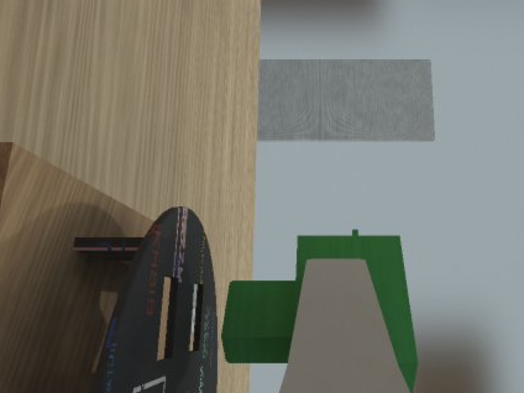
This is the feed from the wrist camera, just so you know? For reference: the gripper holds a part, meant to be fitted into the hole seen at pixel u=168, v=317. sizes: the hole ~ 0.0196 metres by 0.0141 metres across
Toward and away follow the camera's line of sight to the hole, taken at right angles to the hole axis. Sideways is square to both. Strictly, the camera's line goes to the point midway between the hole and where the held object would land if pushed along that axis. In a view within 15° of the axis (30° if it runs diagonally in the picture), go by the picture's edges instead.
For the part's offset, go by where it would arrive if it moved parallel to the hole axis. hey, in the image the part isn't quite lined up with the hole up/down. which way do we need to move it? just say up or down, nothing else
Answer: up

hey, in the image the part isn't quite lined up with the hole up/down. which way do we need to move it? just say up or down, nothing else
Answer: up

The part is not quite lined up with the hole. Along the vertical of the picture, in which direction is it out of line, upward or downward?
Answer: Downward

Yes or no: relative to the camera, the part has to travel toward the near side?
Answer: Yes

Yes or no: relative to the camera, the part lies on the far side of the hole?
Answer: Yes
